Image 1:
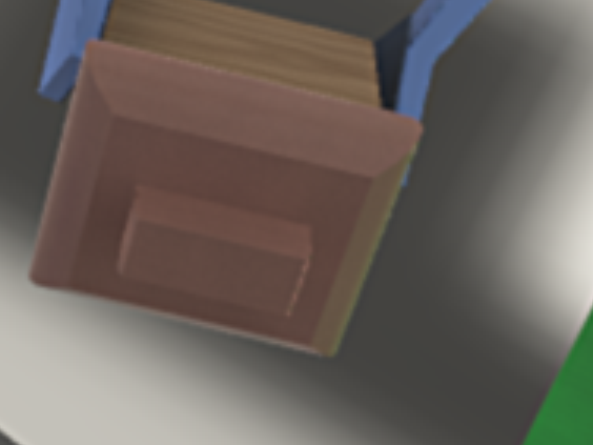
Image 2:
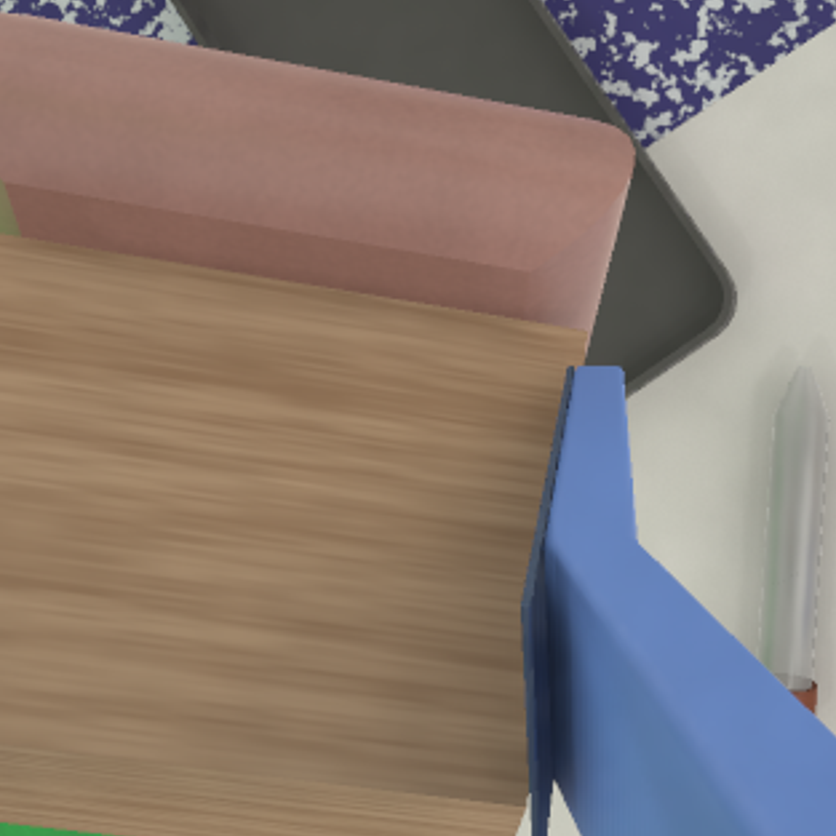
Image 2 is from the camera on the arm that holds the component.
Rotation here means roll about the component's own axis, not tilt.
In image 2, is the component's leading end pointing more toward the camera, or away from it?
away
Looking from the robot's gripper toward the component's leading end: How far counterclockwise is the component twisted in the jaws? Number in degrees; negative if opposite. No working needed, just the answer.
-11
